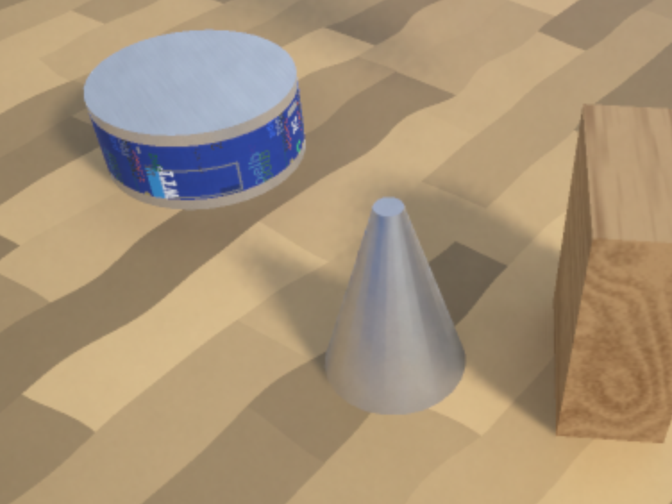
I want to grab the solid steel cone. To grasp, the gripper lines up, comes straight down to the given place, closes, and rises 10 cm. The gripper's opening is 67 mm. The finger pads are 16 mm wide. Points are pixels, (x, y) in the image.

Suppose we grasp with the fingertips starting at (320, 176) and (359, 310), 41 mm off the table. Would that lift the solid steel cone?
No.
